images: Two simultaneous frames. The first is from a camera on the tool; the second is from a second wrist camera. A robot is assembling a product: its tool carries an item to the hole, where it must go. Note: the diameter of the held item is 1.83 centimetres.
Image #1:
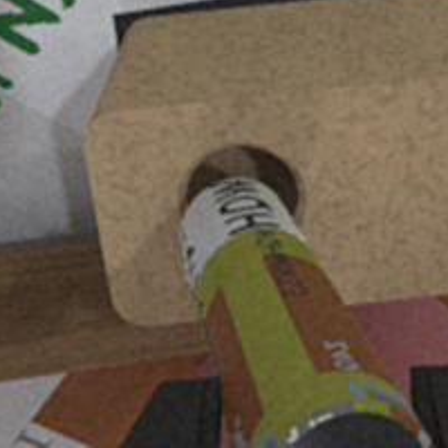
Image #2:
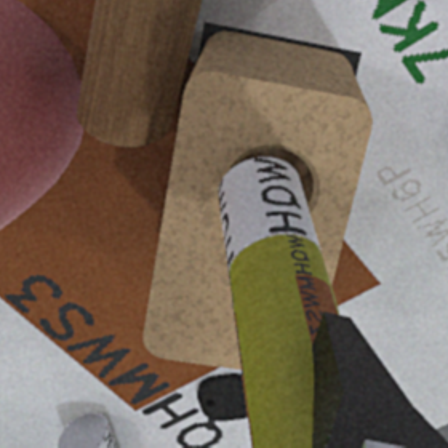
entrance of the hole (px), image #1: [242, 200]
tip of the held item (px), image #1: [234, 232]
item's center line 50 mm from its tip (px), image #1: [309, 406]
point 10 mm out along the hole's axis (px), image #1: [240, 238]
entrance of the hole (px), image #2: [272, 188]
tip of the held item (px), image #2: [259, 188]
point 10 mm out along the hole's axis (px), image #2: [271, 210]
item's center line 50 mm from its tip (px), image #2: [307, 413]
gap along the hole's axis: 0.39 cm
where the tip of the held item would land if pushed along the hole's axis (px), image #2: [259, 180]
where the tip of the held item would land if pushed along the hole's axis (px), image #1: [235, 217]

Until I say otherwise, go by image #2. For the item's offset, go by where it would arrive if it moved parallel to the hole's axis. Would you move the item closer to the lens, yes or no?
No

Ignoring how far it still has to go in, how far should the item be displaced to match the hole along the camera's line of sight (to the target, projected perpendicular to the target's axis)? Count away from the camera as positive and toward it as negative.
+2.1 mm

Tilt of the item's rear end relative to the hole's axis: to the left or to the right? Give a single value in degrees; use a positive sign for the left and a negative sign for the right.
-10.6

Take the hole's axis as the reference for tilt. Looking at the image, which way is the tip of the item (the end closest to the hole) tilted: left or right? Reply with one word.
left

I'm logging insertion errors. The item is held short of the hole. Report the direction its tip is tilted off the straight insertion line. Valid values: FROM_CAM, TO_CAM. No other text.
TO_CAM

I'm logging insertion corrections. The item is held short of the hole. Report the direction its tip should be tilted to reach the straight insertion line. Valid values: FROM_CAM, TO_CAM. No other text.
FROM_CAM

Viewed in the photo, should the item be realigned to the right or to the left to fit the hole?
Right

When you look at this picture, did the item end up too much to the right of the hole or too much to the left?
left
